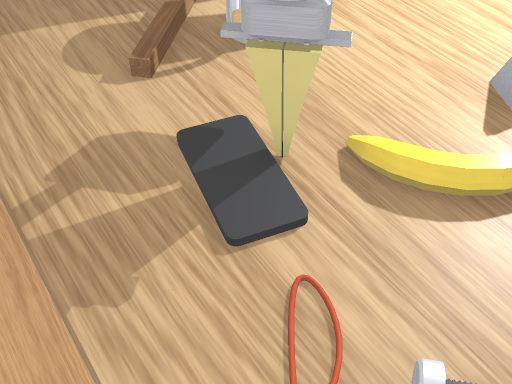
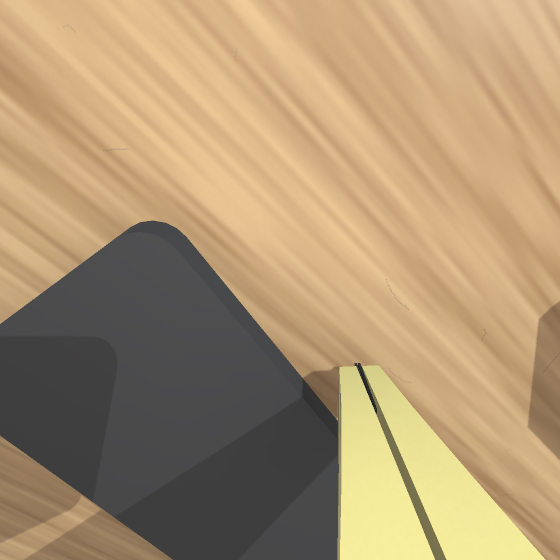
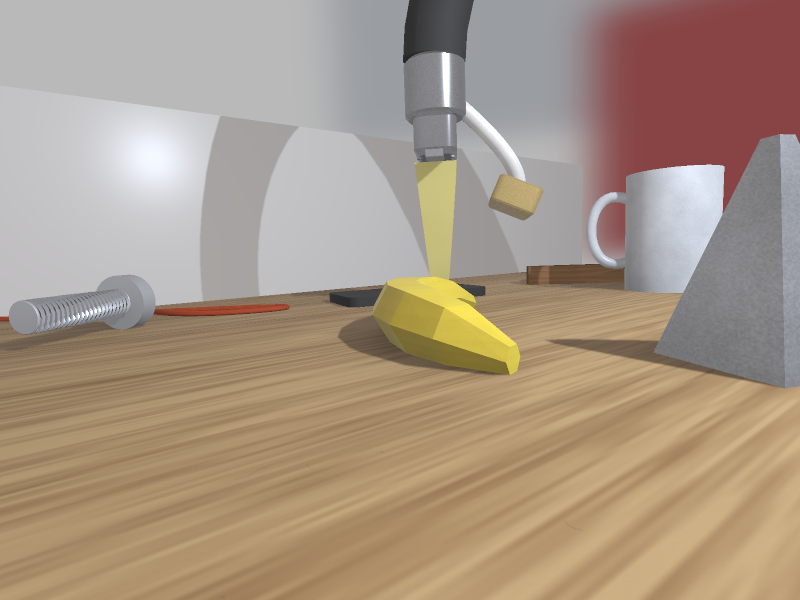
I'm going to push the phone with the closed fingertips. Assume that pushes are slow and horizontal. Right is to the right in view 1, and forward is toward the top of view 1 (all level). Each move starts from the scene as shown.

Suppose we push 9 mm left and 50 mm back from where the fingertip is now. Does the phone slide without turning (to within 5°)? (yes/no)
no

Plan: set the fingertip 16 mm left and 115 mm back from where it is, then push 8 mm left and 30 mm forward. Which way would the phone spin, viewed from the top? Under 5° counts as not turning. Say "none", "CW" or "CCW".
none

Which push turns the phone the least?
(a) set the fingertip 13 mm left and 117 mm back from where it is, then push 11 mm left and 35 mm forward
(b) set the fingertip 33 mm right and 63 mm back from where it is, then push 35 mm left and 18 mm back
(a)

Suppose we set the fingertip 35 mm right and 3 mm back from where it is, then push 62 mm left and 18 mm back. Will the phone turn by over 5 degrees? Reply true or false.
false

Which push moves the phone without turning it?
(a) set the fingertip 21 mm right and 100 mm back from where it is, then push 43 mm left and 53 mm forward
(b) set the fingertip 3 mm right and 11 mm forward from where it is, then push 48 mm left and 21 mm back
(a)

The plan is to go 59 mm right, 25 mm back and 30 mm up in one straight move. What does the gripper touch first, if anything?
Nothing
